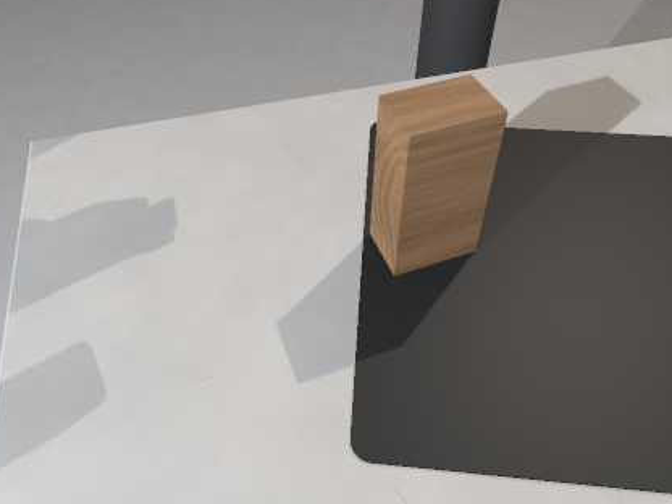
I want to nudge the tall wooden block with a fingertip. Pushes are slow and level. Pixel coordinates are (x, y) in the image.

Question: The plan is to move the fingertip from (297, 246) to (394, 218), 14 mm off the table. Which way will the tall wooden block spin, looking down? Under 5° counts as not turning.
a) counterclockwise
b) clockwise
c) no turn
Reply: b
